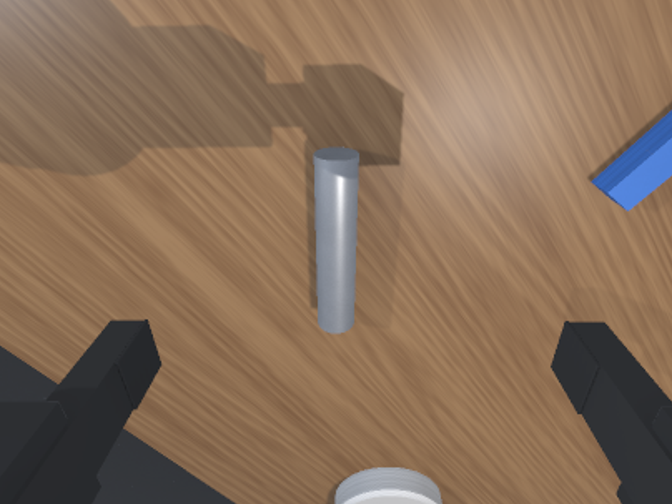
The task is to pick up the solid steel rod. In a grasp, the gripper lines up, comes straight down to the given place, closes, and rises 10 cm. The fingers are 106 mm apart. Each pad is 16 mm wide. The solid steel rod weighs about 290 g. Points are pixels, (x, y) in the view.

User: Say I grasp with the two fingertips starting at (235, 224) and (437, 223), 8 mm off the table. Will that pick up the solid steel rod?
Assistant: Yes.
